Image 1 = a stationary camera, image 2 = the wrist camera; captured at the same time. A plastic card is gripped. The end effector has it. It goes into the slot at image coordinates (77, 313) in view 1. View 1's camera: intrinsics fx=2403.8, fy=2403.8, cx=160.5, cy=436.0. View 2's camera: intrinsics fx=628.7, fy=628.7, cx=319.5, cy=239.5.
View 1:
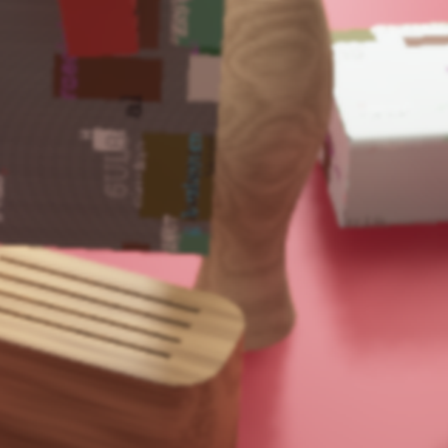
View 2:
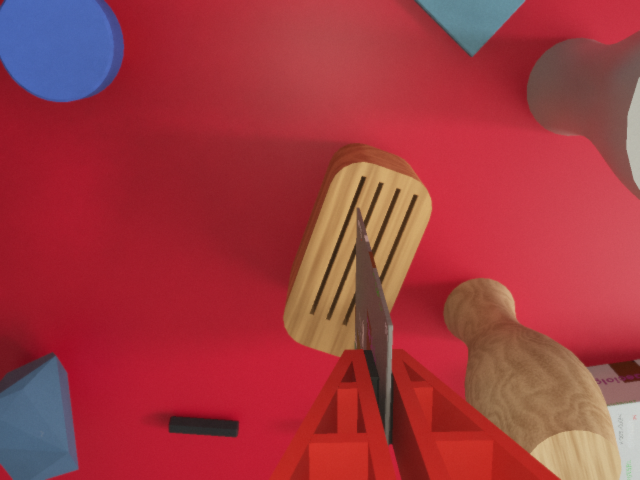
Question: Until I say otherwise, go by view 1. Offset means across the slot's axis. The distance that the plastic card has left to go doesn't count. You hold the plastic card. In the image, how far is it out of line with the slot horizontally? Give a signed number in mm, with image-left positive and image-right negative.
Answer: -5.0 mm

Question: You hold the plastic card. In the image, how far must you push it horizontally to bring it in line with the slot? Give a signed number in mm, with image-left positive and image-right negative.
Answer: +5.0 mm

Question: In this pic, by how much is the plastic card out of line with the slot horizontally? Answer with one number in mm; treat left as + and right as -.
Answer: -5.0 mm

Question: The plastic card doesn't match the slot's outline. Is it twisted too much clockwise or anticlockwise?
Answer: anticlockwise

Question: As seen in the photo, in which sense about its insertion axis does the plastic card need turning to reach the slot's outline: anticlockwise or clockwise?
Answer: clockwise
